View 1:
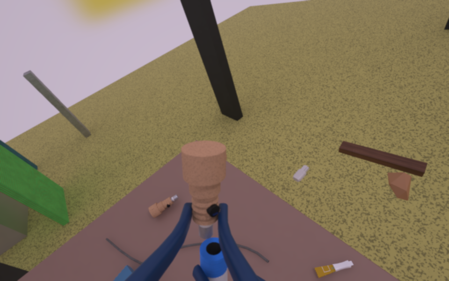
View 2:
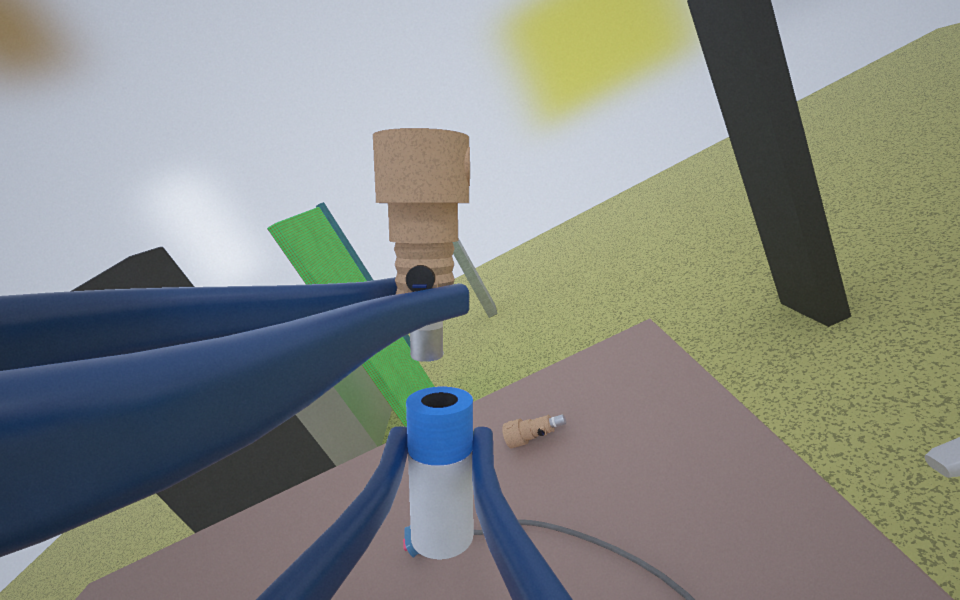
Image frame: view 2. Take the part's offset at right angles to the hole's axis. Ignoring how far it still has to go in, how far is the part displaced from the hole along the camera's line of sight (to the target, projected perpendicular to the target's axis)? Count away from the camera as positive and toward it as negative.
+4.2 mm
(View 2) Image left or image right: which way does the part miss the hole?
Image left
